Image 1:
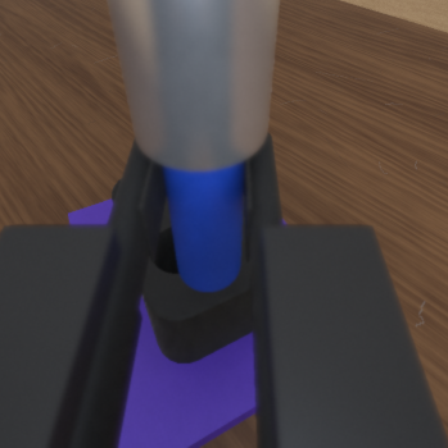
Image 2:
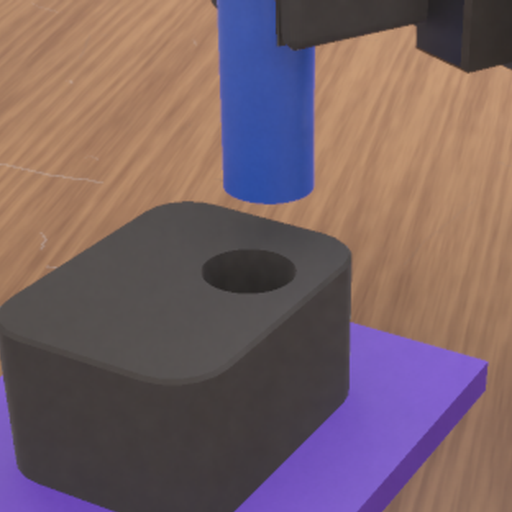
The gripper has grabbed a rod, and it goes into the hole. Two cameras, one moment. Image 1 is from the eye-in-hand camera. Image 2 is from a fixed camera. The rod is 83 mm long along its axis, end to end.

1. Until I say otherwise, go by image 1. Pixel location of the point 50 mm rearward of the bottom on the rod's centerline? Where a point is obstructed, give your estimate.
[201, 120]
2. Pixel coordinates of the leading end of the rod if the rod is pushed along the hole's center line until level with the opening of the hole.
[210, 281]
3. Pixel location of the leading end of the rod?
[209, 262]
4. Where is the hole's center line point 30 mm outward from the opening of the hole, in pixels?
[169, 183]
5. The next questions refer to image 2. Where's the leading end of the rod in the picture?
[268, 185]
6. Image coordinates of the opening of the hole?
[248, 270]
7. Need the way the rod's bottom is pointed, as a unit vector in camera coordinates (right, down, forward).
[-0.04, 0.82, 0.58]
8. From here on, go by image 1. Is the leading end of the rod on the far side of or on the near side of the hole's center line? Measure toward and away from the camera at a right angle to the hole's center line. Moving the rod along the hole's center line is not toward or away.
Near side
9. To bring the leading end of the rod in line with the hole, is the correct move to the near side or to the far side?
Far side
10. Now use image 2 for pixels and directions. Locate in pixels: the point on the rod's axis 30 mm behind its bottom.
[266, 29]
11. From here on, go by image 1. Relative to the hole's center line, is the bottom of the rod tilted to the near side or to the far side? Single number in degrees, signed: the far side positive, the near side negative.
1
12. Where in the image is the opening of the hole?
[179, 248]
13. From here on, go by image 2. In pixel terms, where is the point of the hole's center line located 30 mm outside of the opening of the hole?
[244, 118]
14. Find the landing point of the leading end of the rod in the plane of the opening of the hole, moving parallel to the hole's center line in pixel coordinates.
[269, 234]
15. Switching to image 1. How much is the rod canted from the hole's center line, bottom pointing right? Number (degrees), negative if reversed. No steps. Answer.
0
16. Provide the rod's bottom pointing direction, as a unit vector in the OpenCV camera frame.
[-0.01, 0.77, 0.64]
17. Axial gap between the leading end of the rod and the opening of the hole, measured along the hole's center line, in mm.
10 mm
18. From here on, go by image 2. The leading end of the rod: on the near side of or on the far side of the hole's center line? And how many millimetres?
Far side, 15 mm
